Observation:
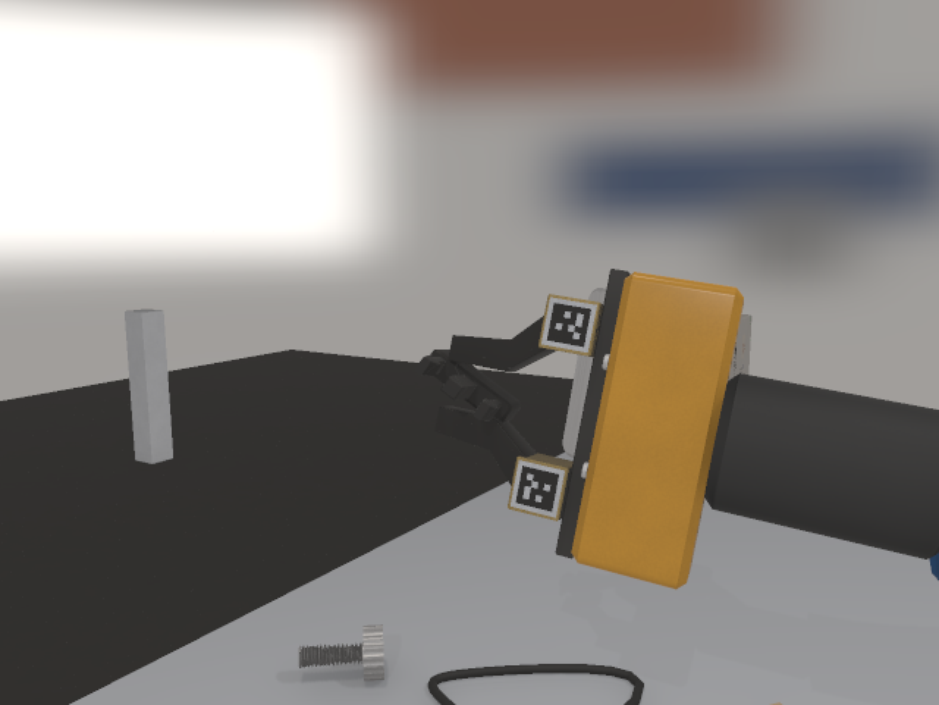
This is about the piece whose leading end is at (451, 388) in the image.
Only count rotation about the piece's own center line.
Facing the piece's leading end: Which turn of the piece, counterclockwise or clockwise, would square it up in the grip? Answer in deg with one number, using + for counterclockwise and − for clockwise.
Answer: 25

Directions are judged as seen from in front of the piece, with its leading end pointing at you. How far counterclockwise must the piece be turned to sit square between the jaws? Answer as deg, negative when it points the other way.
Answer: 25

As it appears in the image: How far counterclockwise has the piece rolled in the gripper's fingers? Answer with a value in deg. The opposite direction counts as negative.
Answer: -25
